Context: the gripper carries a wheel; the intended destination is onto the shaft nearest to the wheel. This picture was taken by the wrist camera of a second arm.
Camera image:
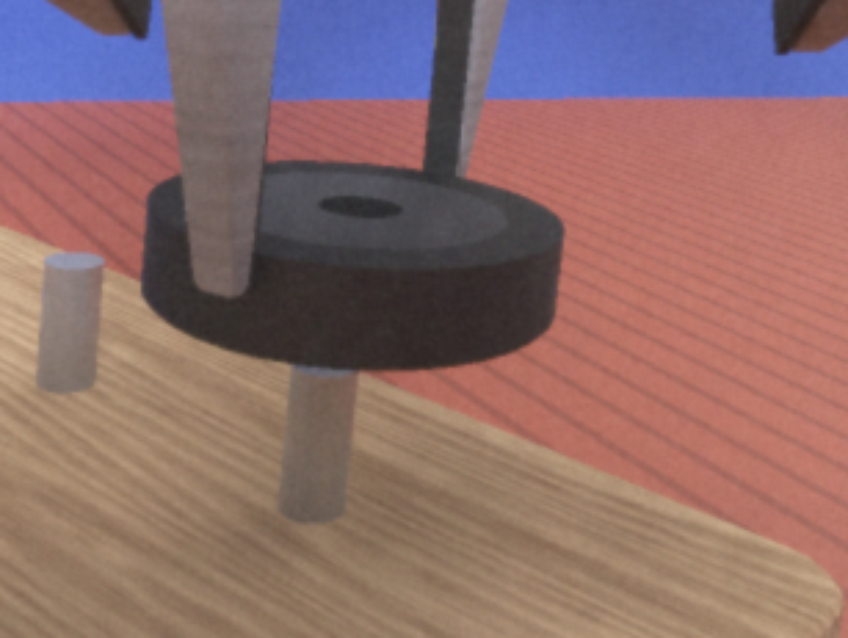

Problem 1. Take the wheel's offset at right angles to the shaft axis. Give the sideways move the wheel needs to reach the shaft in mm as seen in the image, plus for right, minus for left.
-2.6 mm
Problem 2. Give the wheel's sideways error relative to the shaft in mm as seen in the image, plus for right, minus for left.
+2.6 mm
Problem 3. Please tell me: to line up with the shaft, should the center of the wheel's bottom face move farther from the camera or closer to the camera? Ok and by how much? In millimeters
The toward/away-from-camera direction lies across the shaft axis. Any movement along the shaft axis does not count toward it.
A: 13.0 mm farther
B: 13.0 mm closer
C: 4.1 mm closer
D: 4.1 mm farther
D
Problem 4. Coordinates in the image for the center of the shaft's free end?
(325, 363)
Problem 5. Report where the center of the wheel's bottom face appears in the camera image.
(352, 296)
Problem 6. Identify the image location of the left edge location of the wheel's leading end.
(143, 282)
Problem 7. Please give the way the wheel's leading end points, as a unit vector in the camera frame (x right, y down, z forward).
[-0.11, 0.99, 0.11]
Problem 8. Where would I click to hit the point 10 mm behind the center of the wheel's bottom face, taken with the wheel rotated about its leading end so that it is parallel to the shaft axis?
(359, 218)
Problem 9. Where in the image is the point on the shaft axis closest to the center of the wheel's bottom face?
(332, 285)
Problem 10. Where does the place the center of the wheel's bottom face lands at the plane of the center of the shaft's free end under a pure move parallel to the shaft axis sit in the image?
(344, 377)
